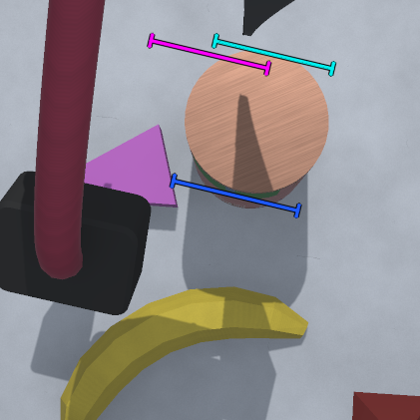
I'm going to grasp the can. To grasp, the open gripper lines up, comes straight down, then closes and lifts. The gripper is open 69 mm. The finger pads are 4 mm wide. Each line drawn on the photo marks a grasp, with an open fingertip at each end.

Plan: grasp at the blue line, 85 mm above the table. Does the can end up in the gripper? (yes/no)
no
